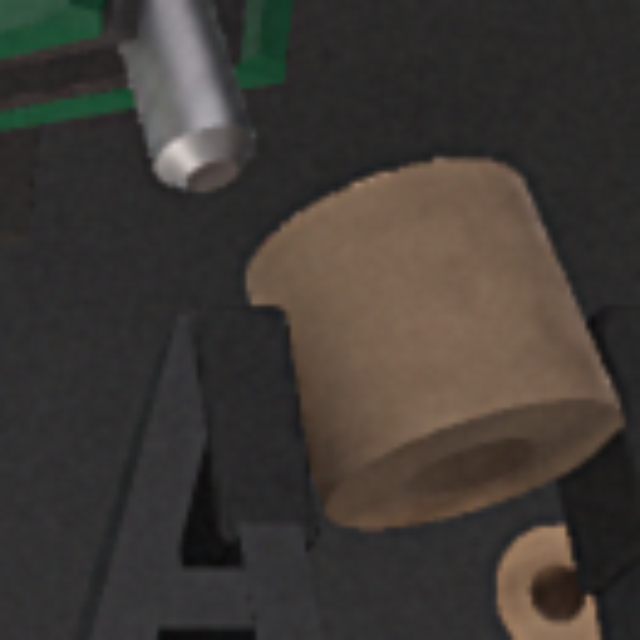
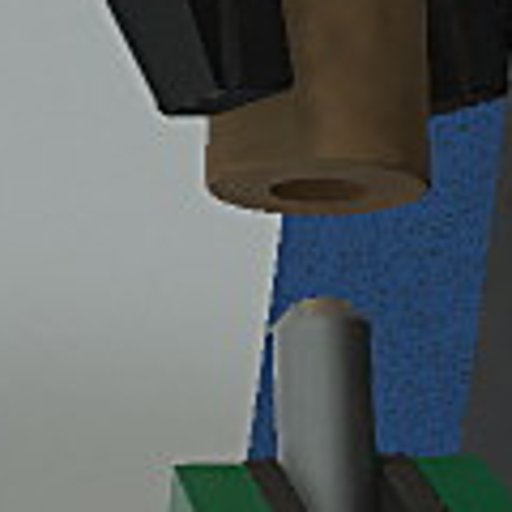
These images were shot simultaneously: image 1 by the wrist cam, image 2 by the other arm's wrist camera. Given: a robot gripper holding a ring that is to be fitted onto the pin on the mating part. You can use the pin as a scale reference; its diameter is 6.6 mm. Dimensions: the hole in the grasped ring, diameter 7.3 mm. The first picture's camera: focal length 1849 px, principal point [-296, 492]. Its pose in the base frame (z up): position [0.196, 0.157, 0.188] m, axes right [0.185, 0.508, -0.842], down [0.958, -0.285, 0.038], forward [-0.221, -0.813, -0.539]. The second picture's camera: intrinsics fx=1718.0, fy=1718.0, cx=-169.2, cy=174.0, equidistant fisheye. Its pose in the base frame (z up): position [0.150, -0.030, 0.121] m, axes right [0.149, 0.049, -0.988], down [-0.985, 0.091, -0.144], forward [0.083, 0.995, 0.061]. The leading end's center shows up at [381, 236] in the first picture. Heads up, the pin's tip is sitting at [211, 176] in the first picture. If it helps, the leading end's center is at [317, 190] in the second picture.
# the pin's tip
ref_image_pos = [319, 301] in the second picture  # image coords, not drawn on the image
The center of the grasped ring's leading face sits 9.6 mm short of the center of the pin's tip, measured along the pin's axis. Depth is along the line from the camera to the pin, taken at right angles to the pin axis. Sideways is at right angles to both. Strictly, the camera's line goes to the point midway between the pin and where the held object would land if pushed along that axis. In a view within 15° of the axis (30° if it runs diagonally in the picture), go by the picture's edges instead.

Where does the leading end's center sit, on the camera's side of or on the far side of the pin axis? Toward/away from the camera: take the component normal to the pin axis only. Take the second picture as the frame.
Far side

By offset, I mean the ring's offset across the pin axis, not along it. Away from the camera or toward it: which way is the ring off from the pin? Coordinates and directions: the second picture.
away

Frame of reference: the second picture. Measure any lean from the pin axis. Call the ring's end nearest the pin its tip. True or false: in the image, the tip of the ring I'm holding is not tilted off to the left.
False

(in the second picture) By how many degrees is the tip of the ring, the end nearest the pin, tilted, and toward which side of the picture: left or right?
4° to the left

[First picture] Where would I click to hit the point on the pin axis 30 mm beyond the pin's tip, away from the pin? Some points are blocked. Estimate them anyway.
[339, 599]

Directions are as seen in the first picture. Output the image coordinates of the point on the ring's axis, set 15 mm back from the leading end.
[468, 459]

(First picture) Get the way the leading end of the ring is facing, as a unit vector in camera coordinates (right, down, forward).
[-0.19, -0.90, 0.39]

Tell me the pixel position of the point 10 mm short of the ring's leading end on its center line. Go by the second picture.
[317, 59]

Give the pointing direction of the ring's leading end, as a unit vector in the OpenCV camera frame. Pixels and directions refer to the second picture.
[-0.07, 0.97, -0.24]

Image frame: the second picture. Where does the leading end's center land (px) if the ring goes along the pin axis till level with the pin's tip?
[326, 322]

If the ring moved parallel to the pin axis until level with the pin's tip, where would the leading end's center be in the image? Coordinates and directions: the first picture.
[336, 106]
